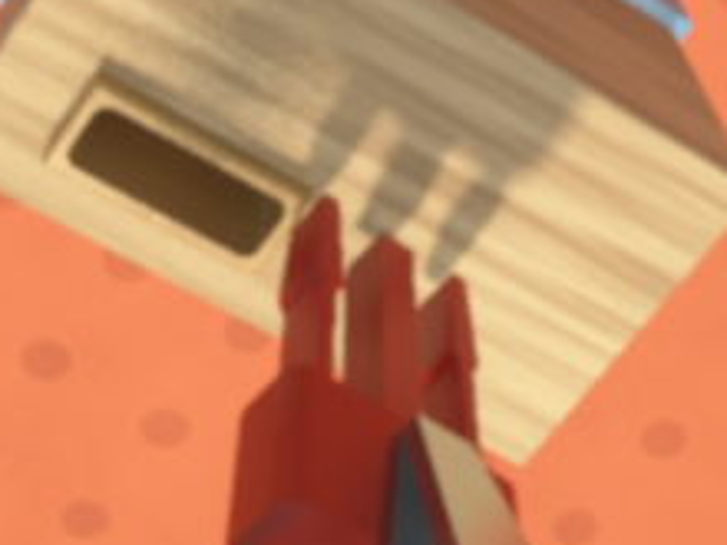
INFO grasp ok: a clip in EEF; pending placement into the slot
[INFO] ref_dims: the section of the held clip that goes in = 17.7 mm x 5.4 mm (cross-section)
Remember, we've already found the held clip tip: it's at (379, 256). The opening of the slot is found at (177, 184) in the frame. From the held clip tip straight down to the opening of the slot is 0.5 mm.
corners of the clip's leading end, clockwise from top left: (326, 191), (468, 281), (430, 318), (288, 231)
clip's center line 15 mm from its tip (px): (379, 380)
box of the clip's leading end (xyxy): [288, 191, 468, 318]
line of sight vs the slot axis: 32°
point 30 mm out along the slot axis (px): (137, 423)
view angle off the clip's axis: 39°
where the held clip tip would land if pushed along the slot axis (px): (379, 253)
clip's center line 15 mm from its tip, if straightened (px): (387, 367)

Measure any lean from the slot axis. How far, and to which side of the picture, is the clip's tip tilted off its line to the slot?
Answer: 2° to the right

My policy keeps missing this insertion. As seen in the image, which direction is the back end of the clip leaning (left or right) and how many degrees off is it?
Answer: Left, 2 degrees

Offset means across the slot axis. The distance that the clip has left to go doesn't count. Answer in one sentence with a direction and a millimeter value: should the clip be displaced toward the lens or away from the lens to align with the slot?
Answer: It should be displaced 6.6 mm toward the lens.

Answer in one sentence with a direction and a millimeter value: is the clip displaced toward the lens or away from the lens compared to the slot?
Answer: It is displaced 6.6 mm away from the lens.

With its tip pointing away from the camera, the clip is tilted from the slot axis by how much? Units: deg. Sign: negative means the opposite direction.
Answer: -5

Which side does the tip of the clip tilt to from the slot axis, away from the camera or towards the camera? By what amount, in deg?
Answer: towards, 5°

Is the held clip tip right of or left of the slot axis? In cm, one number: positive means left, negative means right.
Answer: -1.78
